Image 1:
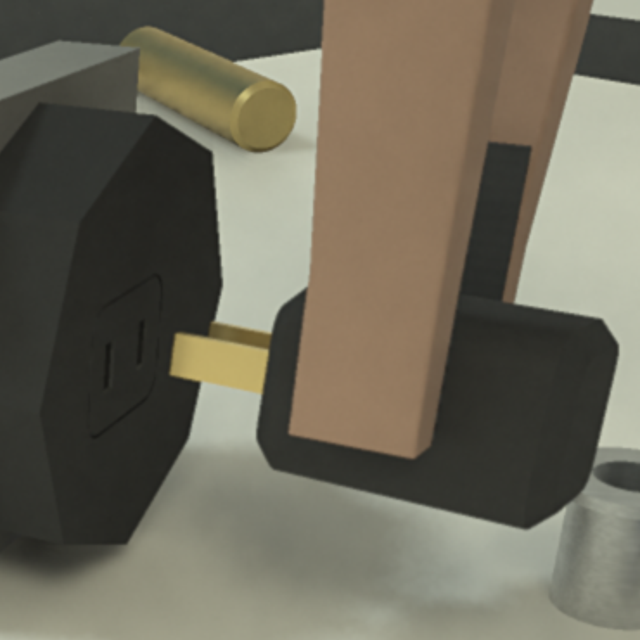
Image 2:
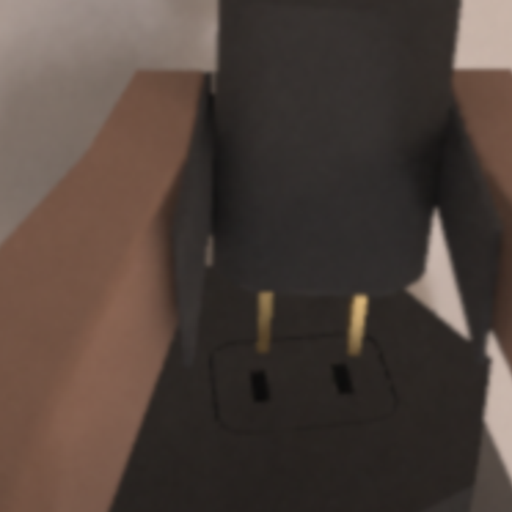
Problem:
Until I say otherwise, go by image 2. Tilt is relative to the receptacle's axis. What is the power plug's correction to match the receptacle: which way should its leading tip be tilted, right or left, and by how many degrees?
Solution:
Right, 3.3 degrees
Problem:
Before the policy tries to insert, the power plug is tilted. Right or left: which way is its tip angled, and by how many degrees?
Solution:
Left, 3.3 degrees
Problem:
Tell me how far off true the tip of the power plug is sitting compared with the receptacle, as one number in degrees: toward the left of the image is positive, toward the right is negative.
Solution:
3.3°
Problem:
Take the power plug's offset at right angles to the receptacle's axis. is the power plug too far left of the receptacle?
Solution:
no
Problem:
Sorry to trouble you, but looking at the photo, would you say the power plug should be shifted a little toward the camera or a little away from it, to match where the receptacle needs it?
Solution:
away
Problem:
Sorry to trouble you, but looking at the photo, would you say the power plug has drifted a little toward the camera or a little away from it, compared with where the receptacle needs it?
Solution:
toward
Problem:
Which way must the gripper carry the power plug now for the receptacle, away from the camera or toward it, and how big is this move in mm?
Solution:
Away from the camera, 3.3 mm.
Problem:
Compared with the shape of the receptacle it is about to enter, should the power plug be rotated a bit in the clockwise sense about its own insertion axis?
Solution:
No
